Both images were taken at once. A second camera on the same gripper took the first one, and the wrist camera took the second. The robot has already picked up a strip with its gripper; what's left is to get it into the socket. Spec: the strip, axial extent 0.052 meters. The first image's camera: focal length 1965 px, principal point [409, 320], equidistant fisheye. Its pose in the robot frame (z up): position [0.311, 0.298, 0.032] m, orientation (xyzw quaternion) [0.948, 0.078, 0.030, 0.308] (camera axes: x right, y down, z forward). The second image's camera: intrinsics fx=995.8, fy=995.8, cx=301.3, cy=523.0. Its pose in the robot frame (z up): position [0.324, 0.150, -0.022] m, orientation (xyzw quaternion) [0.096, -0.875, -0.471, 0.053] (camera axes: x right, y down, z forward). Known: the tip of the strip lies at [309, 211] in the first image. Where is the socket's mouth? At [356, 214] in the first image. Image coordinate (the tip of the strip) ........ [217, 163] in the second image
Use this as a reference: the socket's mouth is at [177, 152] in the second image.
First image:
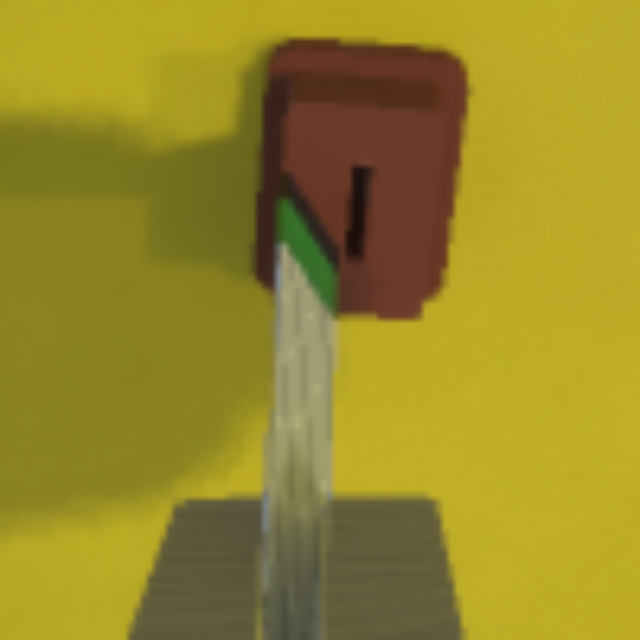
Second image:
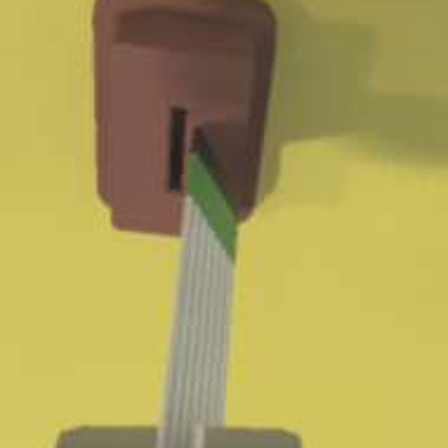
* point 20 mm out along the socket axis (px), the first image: [353, 362]
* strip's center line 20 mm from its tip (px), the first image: [304, 363]
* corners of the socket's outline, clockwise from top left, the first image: [353, 166], [370, 167], [360, 261], [344, 260]
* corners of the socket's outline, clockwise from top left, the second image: [172, 108], [187, 110], [182, 192], [168, 191]
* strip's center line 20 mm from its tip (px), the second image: [204, 309]
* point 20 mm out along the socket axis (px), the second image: [161, 300]
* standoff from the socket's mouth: 0.5 mm
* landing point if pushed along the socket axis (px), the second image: [217, 160]
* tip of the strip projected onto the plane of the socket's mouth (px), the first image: [310, 208]

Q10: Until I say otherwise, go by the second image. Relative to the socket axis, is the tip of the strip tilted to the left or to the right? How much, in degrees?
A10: 0.7° right

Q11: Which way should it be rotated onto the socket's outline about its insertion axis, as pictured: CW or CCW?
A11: CW

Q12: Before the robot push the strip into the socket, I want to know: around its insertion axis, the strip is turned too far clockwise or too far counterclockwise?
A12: Too far counterclockwise

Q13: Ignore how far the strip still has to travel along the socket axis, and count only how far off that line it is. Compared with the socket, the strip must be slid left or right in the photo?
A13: Left

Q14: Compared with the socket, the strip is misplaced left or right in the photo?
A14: Right

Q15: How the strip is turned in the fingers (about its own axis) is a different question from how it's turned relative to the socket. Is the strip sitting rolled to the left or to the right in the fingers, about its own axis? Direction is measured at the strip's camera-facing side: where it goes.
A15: left

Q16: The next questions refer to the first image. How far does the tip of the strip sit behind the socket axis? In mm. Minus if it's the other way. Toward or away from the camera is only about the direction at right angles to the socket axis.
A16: -0.5
